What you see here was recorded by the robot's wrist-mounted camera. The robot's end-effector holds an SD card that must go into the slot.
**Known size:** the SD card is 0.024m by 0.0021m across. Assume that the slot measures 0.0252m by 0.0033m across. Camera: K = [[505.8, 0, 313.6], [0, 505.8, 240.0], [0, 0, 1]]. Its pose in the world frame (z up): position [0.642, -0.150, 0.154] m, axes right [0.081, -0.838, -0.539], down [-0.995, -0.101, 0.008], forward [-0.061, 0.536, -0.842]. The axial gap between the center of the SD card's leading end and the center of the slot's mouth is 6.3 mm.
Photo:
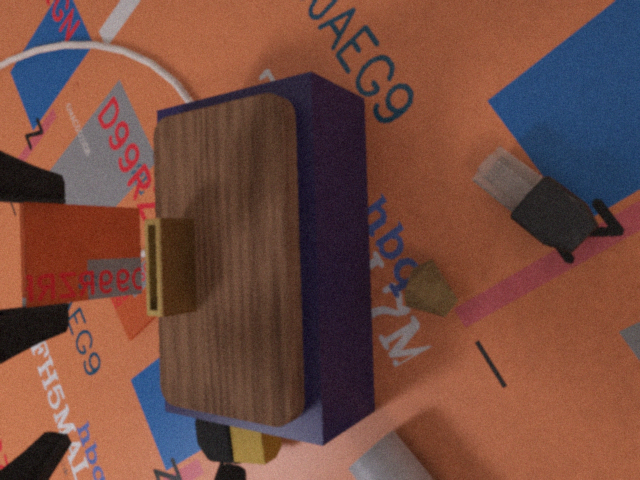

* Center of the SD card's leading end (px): (138, 250)
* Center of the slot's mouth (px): (152, 267)
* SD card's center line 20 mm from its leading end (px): (72, 253)
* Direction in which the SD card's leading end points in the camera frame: [0.54, -0.01, 0.84]
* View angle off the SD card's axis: 52 deg
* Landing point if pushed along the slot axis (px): (156, 250)
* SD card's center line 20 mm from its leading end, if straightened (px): (71, 252)

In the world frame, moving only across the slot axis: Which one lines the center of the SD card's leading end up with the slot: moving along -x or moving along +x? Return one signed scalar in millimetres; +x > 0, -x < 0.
-5.2

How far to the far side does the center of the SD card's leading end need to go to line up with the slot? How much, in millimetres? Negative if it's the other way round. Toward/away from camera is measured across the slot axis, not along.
2.1

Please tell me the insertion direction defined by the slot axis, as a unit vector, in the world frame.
[0.00, 0.00, -1.00]

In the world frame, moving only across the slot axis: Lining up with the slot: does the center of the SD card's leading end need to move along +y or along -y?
+y

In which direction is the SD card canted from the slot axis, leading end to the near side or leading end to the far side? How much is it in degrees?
0 deg

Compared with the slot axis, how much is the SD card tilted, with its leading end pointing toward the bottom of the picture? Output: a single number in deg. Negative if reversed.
0

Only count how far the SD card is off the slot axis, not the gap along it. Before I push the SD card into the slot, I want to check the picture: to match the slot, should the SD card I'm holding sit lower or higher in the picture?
lower

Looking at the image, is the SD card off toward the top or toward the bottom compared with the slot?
It's off toward the top of the image.

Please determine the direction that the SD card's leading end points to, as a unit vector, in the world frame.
[0.00, 0.00, -1.00]
